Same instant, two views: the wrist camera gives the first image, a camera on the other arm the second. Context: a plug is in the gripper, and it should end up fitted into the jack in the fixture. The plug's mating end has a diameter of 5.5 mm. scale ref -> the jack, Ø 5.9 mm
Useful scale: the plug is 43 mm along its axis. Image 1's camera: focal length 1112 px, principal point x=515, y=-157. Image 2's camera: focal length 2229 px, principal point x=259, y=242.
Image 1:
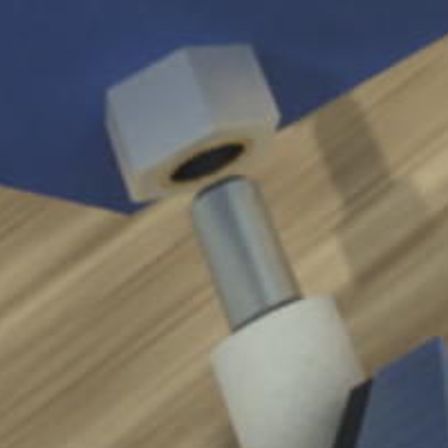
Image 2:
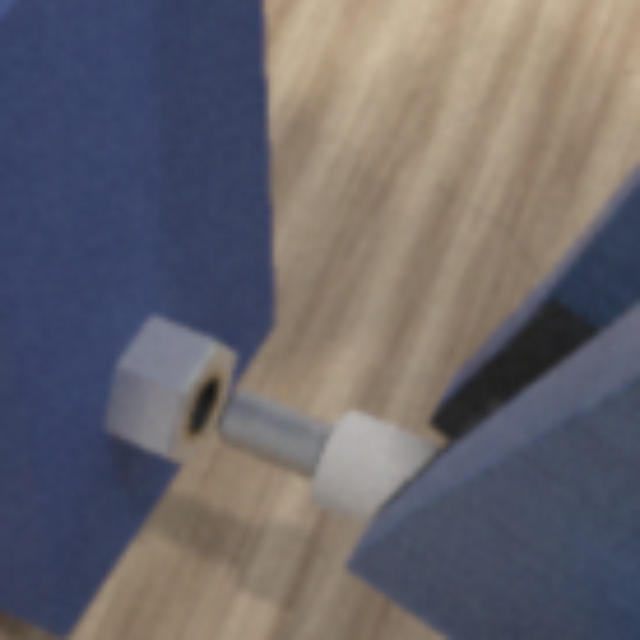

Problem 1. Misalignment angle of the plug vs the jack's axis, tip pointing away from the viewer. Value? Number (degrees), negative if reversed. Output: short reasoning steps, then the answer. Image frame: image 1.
Tip at x=219, y=187
10 mm back along its center line: x=267, y=313
If it were straight, that would be at x=267, y=313
The difference has a component of 0.0 px toward the viewer
At about 2.88 px/mm, that's 0.0 / 2.88 = 0.0 mm
Its rear end leans asin(0.0 / 10) = 0° that way
Final answer: 0
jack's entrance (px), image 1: x=207, y=162
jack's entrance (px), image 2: x=204, y=405
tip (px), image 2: x=226, y=412
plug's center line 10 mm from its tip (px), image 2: x=324, y=453
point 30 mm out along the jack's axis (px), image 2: x=507, y=532
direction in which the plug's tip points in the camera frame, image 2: [-0.88, -0.34, 0.33]
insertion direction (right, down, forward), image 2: [-0.88, -0.34, 0.33]
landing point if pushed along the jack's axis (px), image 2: x=205, y=403
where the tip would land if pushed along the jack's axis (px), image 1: x=209, y=161
